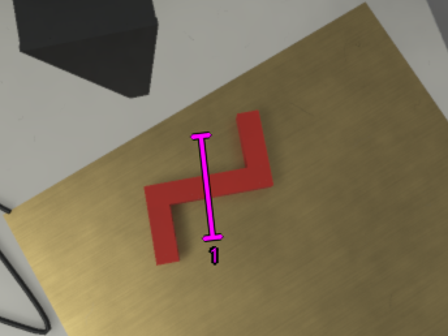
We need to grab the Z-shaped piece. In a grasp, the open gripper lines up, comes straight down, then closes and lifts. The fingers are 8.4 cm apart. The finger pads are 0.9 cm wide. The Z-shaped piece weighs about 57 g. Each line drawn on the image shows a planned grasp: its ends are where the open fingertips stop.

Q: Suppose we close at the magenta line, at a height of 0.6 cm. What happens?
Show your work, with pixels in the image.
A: Open fingertips: (200, 136) and (212, 237)
Way in: clear.
The fingers overlap it by 1.2 cm from their tips.
Width at the pads: 1.7 cm
Once gripped, the pads press on it head-on.
Weight: about 57 g
Center of mass: (208, 186), 0.1 cm horizontally from the middle of where it's gripped
The pads can hold that.
Answer: It's held firmly, and lifts cleanly.
